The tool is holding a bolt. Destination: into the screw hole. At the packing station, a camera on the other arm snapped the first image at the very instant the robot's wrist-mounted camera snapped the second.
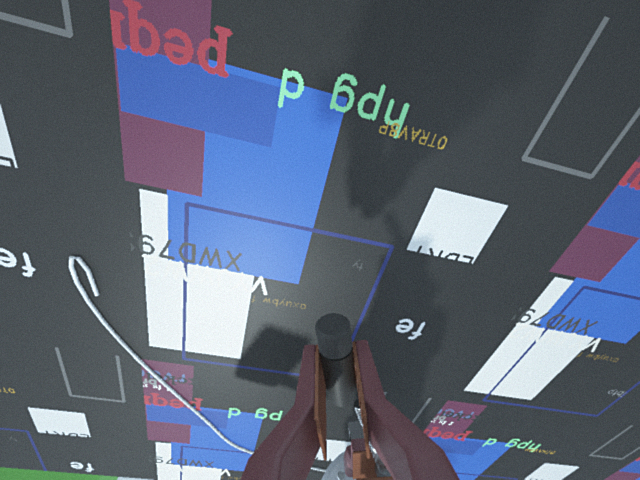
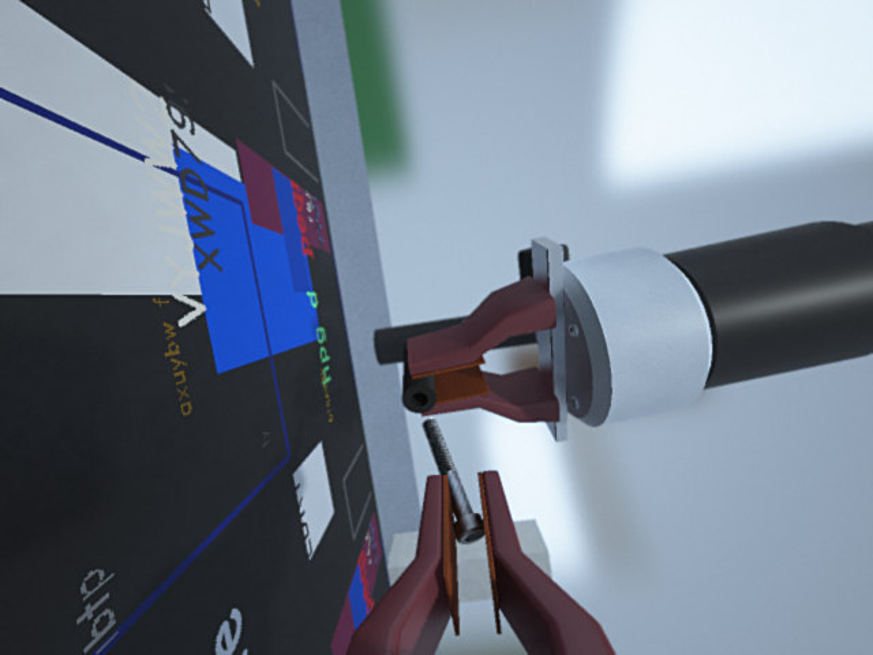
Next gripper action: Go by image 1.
Swing the bolt's back end 12 degrees left and 13 degrees away from the camera, pivoting on its tip. Shift the bolt 7.2 mm left and 2.3 mm away from the camera. Then push it straight in.
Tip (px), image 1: (359, 403)
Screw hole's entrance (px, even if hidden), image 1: (342, 391)
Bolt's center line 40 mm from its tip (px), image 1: (384, 469)
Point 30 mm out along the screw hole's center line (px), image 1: (347, 429)
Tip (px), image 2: (429, 422)
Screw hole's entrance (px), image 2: (419, 399)
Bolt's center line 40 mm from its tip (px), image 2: (468, 525)
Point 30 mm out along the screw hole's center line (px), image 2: (421, 458)
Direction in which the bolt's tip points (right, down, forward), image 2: [-0.29, -0.56, 0.77]
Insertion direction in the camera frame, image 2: [-0.04, -0.44, 0.90]
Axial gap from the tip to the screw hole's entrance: 5.9 mm
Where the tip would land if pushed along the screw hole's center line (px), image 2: (428, 412)
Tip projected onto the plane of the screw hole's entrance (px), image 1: (358, 395)
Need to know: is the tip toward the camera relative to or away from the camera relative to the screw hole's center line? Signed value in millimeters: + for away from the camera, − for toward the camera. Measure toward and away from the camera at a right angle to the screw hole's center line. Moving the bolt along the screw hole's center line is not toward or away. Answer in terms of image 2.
6.8
